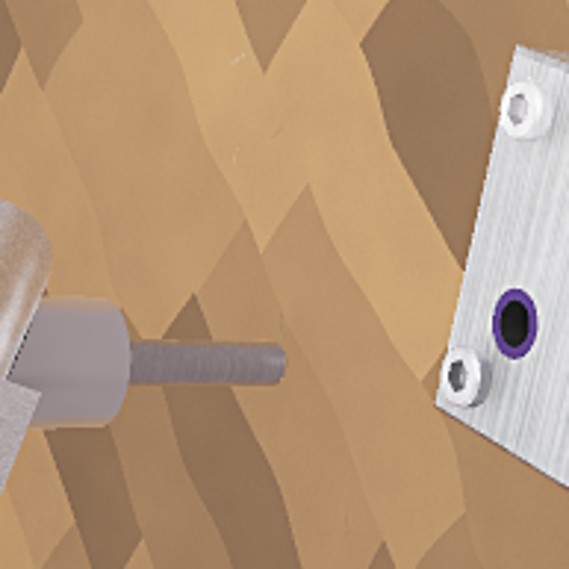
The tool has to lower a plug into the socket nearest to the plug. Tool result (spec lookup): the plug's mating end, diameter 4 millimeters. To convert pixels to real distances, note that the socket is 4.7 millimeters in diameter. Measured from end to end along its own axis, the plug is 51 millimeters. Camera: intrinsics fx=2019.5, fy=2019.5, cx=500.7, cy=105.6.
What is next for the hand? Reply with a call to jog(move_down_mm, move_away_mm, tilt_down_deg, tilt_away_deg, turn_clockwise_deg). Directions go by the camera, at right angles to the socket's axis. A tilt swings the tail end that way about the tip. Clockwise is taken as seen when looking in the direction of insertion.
jog(-4.0, -0.6, 0, 0, 0)
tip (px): (278, 363)
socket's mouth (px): (514, 323)
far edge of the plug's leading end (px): (270, 363)
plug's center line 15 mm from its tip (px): (130, 362)
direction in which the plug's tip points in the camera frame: [0.77, 0.09, 0.63]
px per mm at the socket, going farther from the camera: 6.5

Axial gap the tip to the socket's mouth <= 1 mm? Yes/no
no
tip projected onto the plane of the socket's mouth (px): (510, 364)
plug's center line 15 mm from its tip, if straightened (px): (130, 363)
